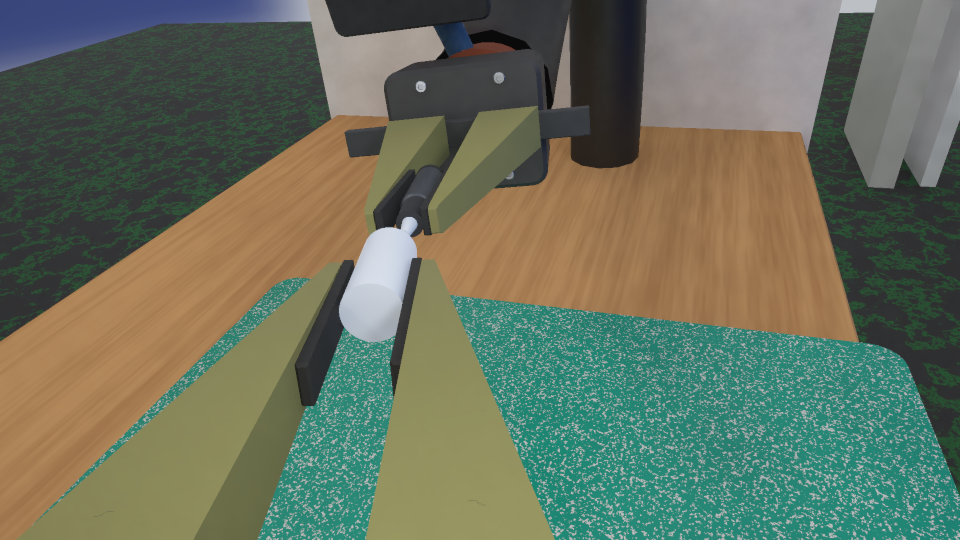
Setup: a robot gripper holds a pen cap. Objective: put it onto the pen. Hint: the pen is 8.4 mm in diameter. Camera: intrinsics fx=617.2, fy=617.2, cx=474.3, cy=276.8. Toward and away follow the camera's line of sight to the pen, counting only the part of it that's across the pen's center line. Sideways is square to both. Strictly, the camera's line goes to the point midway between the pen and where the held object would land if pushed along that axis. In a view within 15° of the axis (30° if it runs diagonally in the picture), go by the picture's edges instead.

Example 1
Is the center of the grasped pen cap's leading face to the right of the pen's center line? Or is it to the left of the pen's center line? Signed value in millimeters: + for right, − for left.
-1
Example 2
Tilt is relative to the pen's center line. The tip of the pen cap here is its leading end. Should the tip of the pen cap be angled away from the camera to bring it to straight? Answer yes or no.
no
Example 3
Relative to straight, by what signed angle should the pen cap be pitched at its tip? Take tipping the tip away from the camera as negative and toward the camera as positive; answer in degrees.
+2.1°
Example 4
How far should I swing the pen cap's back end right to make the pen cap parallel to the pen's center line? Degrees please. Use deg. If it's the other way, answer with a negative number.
-3.7
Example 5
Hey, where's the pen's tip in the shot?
[404, 234]
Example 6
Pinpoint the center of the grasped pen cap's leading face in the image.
[390, 252]
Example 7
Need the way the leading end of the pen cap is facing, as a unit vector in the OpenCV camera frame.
[-0.01, -0.41, 0.91]
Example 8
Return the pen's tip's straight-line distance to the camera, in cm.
16.0 cm
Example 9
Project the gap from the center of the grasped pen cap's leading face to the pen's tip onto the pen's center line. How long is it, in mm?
12 mm
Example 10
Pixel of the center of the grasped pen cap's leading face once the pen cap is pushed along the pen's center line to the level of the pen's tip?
[399, 234]
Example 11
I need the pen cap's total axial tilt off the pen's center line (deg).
4.3
